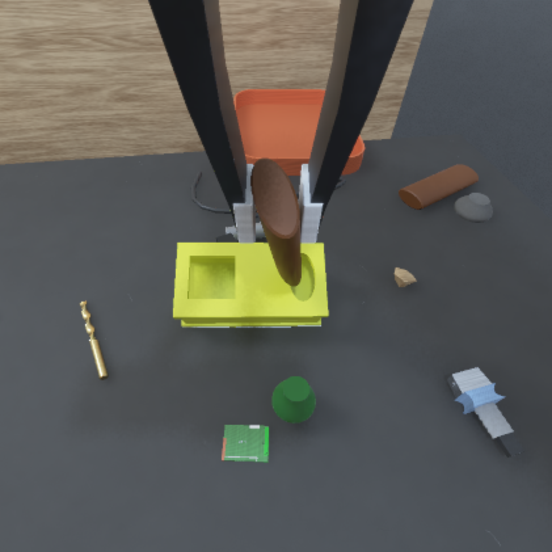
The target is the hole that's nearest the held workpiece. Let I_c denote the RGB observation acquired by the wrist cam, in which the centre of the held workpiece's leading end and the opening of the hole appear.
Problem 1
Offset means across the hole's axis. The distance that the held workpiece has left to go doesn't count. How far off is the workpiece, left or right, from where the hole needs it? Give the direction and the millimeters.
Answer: 14 mm left
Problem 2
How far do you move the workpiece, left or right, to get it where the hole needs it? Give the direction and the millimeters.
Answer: 14 mm right
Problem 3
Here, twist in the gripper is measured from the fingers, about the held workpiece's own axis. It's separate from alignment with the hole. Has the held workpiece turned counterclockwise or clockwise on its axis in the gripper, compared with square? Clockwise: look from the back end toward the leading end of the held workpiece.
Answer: Counterclockwise
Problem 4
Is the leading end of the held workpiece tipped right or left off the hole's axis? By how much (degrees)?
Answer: Right, 5 degrees
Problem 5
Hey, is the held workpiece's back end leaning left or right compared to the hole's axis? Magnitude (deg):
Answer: Left, 5 degrees
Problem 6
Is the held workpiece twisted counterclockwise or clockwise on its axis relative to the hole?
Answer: Counterclockwise
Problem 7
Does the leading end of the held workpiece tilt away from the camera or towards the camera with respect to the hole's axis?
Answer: Away
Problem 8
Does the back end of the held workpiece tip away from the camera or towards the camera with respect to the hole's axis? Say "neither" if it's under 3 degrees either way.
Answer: Towards
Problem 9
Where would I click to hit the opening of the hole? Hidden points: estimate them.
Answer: [302, 276]
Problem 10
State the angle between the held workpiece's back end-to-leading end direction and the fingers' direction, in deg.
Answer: 19 degrees
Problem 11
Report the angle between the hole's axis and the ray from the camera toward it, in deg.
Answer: 22 degrees
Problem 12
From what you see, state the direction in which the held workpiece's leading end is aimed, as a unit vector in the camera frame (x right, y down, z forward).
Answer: [0.09, 0.14, 0.99]
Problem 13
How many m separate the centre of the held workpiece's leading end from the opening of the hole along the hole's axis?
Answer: Hard to tell from this far: probably 0.012 to 0.041 m. A closer look would help.
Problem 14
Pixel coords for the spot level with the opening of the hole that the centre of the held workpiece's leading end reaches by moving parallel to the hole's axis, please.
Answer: [284, 274]
